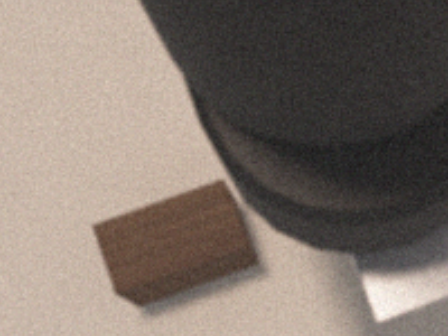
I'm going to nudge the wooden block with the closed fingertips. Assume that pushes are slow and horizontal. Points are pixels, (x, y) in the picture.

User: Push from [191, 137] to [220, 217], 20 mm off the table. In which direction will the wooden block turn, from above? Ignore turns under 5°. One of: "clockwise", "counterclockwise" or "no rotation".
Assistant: clockwise
